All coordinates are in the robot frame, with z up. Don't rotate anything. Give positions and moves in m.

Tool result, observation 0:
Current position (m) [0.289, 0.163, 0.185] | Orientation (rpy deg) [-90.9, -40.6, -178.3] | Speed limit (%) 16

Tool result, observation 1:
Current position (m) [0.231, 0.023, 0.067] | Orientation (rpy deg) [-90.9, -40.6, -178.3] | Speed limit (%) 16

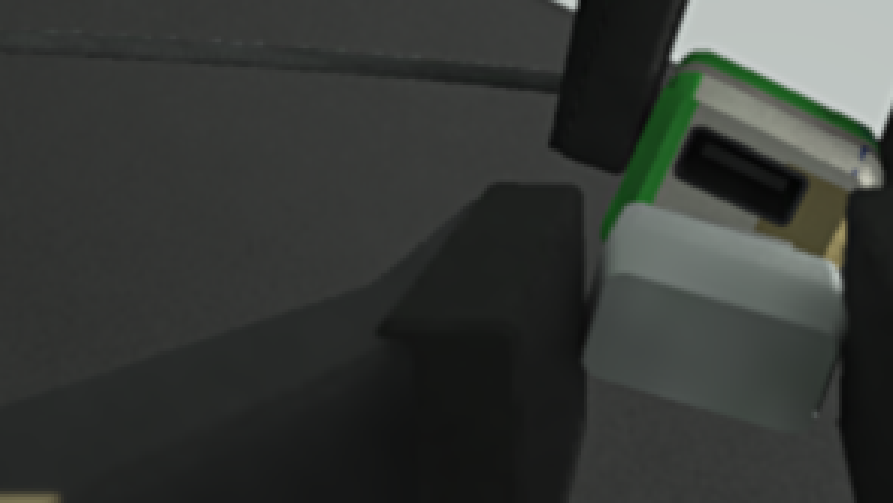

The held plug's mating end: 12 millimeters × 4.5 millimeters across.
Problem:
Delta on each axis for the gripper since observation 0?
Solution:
[-0.058, -0.140, -0.118]
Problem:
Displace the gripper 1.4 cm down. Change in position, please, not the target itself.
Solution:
[0.000, 0.000, -0.014]
